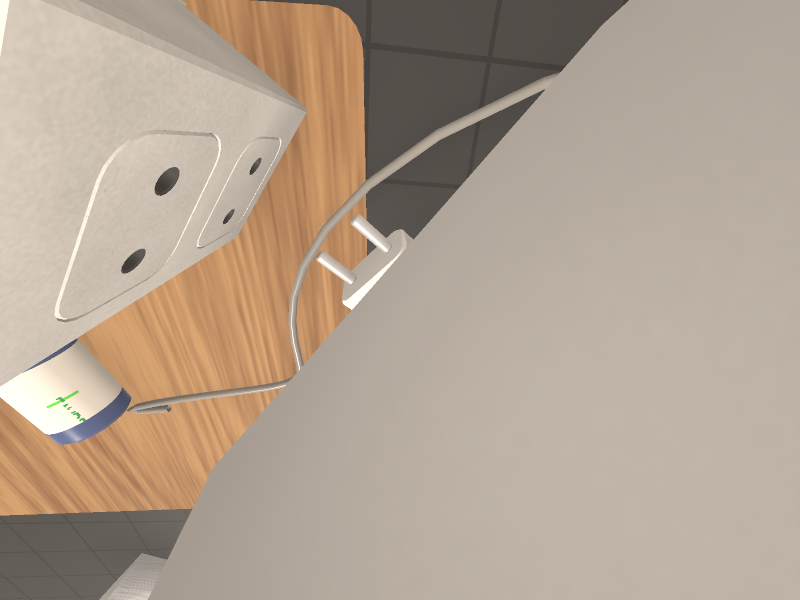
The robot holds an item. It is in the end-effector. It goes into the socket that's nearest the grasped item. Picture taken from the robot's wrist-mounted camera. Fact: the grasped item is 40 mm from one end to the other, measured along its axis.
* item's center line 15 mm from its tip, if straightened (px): x=371, y=262
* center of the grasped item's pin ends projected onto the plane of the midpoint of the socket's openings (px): x=250, y=177
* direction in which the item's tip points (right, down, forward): [-0.68, -0.54, -0.49]
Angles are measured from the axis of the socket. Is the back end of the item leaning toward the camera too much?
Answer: No
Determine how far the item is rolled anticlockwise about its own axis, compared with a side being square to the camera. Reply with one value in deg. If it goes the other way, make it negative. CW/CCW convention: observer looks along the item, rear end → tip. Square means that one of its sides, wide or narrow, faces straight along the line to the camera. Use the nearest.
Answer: 24
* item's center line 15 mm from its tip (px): x=368, y=263
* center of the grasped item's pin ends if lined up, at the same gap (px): x=326, y=250
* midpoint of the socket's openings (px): x=241, y=192
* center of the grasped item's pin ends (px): x=335, y=237
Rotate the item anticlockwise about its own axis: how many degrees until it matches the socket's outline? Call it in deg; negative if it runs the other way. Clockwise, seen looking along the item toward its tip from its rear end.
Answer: -6
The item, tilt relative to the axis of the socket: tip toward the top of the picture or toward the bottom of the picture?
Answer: up
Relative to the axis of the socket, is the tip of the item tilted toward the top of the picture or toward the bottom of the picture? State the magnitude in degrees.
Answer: 4° up
